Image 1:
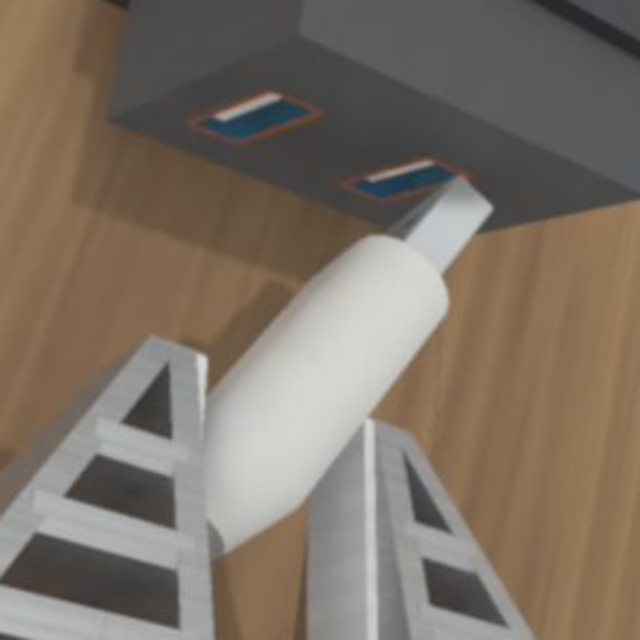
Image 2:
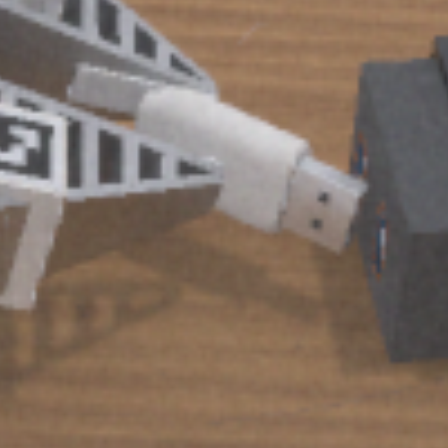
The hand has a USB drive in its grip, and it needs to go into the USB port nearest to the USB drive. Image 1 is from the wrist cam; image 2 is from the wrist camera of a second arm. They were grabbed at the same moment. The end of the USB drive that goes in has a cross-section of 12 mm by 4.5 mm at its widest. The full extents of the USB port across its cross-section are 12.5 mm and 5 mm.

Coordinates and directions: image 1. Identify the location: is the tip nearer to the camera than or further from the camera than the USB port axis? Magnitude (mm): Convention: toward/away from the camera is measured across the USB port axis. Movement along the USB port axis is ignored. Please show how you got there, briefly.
Image 1: tip at [441, 217], USB port at [404, 180]
Image 2: tip at [355, 220], USB port at [380, 243]
Let g be the gap along the axis, d the offset away from image 1's camera, and s the offset to the right in image 1
s ≈ 3.9 mm
In image 1 it looks 2.9 mm out along the axis: 0.94 g + 0.34 d - 0.01 s = 2.9
In image 2 it looks -4.1 mm across the axis (down is positive): 1.0 d + 0.1 s = -4.1
Solving: g = 4.8 mm, d = -4.5 mm
So: nearer, 4.5 mm

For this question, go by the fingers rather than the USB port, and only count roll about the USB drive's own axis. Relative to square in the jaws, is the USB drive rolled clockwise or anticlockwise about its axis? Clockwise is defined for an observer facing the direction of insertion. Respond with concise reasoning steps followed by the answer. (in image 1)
Across its tip, its midline runs from [424, 199] to [458, 234]
Square in the fingers, that would run from [427, 198] to [454, 235]
So it's rolled about 13° anticlockwise
So: anticlockwise

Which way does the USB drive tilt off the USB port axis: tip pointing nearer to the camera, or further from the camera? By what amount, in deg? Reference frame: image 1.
further, 28°

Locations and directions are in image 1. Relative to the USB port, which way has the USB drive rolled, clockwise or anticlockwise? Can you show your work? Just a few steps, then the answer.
Across its tip, its midline runs from [424, 199] to [458, 234]
Matched to the USB port, that would run from [428, 197] to [454, 236]
So it's rolled about 15° anticlockwise
So: anticlockwise

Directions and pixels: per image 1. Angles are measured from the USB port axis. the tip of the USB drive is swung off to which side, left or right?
right

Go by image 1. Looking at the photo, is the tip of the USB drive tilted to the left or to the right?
To the right.
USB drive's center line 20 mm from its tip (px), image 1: [328, 353]
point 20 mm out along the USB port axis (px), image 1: [378, 381]
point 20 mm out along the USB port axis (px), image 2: [264, 251]
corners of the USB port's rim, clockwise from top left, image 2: [381, 206], [386, 227], [379, 279], [373, 258]
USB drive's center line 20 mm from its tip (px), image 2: [251, 171]
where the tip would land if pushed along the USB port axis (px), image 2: [383, 218]
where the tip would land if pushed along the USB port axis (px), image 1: [447, 169]

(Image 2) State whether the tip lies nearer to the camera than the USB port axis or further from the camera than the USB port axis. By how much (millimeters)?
nearer, 4.3 mm
